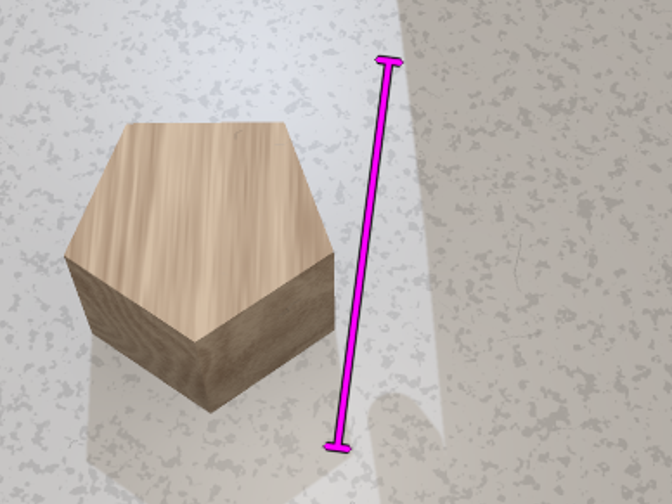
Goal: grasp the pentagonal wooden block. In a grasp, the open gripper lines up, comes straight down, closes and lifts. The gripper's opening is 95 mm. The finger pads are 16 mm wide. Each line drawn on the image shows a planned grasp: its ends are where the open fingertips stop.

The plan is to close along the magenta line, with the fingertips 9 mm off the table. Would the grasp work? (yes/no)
no
